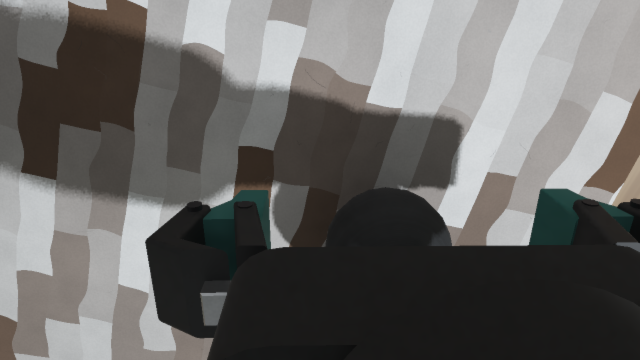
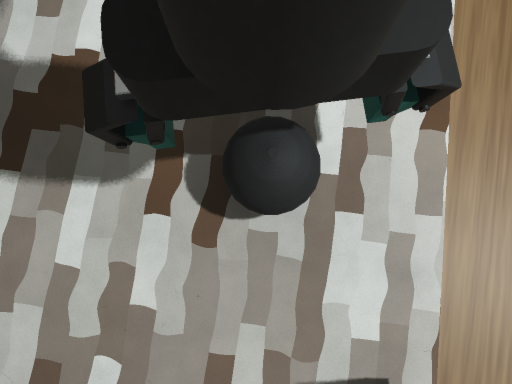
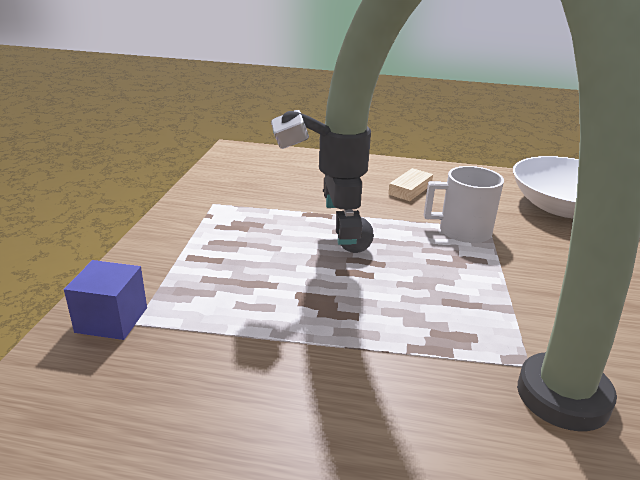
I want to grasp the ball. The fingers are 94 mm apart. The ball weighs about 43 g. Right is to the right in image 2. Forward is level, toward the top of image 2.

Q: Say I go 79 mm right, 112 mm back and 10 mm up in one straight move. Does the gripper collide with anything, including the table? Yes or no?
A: No
